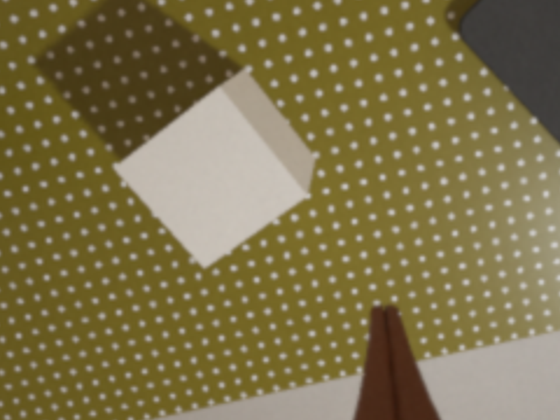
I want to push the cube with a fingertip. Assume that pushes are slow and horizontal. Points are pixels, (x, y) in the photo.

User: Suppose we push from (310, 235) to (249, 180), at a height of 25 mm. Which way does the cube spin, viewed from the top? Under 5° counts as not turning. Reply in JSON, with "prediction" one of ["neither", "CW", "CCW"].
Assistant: {"prediction": "neither"}
